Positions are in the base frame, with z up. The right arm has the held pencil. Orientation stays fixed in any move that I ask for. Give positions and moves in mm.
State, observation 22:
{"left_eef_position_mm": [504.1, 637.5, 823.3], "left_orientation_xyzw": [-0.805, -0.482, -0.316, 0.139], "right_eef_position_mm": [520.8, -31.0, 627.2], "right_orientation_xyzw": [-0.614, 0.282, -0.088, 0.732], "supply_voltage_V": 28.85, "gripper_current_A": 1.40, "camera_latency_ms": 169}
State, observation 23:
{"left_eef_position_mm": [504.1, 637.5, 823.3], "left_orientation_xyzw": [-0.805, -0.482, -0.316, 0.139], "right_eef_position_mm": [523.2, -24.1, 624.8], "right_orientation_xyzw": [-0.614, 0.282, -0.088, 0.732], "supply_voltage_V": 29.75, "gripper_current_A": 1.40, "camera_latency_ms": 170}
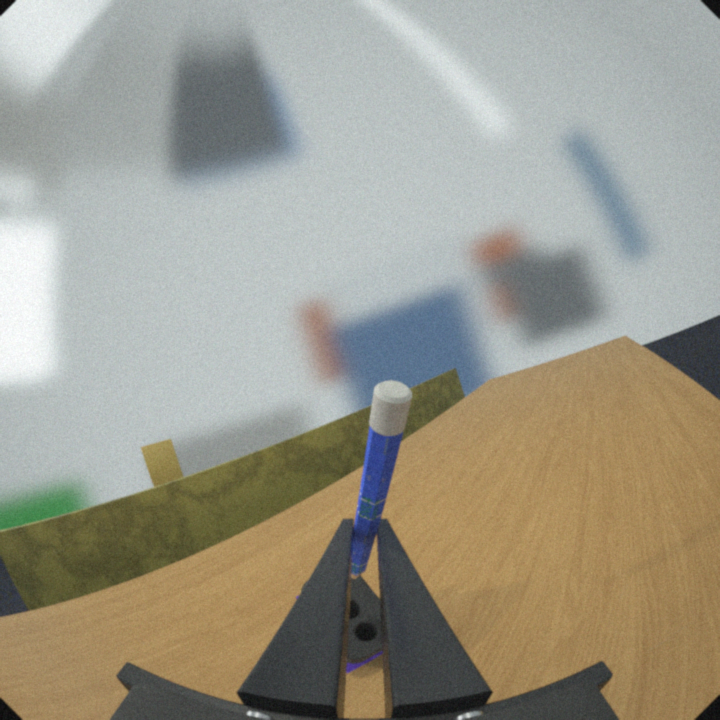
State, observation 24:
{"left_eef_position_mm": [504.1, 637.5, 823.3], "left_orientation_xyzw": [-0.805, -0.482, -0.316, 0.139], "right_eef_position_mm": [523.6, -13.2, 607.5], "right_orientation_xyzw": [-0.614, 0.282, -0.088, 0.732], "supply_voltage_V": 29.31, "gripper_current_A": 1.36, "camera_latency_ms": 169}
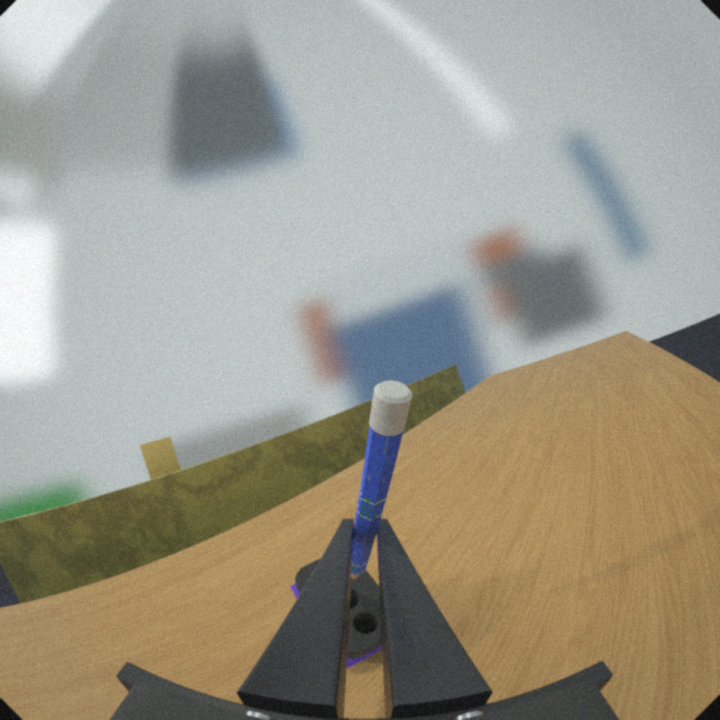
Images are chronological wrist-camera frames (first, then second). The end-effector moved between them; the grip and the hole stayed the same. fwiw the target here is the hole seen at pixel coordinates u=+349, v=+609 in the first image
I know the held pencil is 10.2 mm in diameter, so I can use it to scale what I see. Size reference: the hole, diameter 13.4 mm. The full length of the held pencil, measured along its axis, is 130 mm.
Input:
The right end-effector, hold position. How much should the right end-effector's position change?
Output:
[0.0, 0.0, 0.0]
